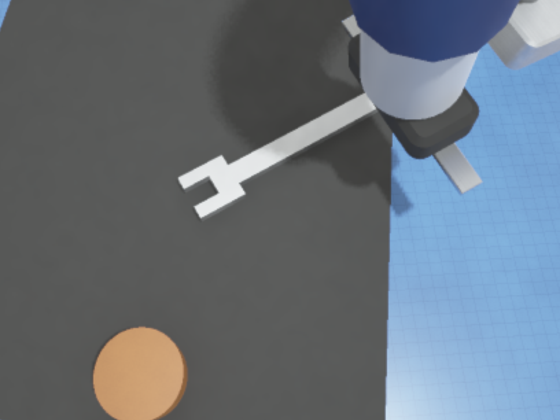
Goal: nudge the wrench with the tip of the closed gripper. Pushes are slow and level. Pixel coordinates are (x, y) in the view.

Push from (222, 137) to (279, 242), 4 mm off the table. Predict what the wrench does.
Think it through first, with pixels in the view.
In the view, it goes mostly down.
The center of mass is at (290, 146).
The push's line passes left of the center of mass.
Pushing down, left of the center of mass, turns it counterclockwise.
Answer: It slides, and turns counterclockwise by about 40° (seen from above).
